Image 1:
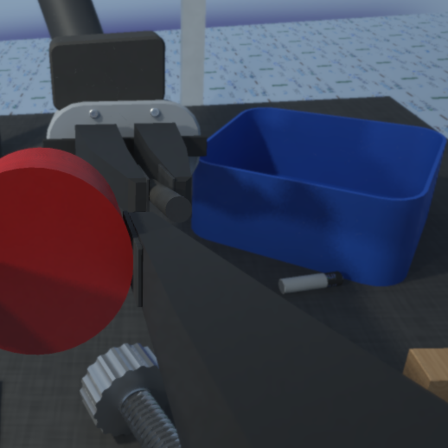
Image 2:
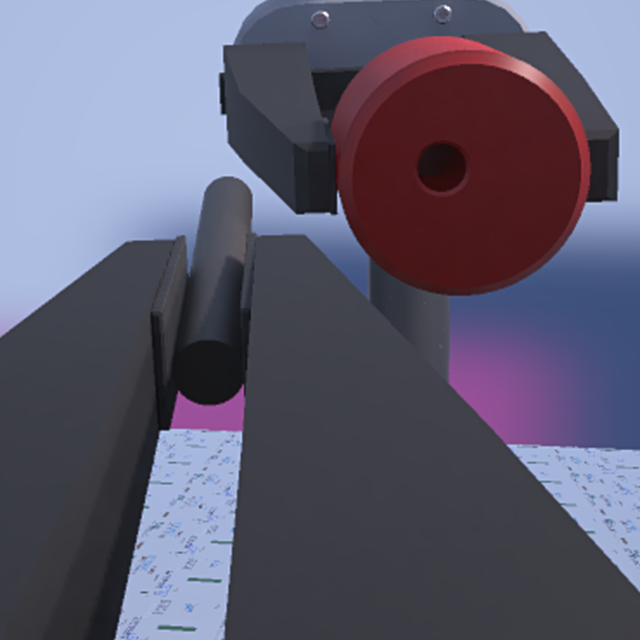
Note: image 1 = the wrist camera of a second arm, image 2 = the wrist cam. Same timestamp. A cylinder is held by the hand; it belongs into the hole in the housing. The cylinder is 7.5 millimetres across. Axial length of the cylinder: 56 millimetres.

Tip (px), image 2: (228, 199)
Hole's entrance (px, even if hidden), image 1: (56, 217)
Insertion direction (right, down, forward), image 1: [0.02, 0.23, -0.97]
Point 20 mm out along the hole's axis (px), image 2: (464, 195)
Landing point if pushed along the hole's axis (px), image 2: (230, 186)
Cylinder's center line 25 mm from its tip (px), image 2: (221, 260)
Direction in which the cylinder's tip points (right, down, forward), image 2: [0.01, -0.31, 0.95]
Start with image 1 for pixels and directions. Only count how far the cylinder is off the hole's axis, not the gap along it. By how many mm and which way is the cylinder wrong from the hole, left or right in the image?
31.7 mm right
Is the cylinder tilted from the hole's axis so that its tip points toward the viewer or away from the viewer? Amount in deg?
5° toward
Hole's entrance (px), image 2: (442, 168)
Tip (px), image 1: (178, 209)
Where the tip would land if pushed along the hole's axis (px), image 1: (186, 219)
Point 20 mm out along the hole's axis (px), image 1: (58, 199)
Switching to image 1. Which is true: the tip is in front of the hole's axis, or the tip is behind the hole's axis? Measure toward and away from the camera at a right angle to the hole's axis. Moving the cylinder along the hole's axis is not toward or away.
Behind
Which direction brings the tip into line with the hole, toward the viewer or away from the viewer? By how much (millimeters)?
12.2 mm toward
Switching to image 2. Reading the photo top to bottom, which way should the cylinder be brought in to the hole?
Toward the top
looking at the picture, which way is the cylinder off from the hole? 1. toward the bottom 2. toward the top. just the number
1
